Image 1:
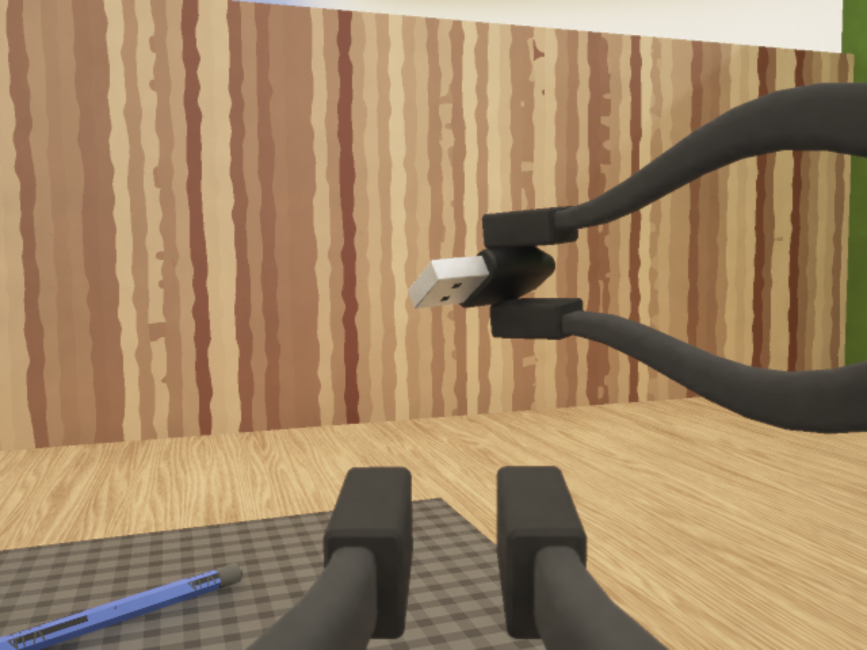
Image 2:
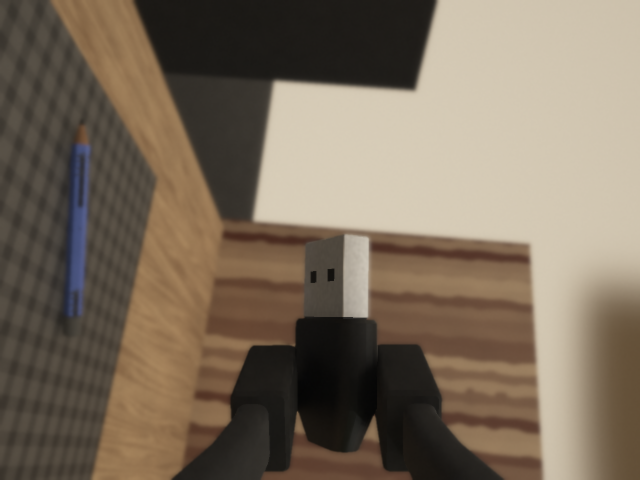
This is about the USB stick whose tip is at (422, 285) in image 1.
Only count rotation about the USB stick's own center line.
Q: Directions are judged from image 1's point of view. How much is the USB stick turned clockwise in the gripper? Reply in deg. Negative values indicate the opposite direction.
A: -31
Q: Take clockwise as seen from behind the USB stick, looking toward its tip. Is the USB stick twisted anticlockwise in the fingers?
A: No
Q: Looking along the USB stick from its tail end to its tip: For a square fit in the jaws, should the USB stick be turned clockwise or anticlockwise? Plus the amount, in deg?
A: Anticlockwise, 31 deg
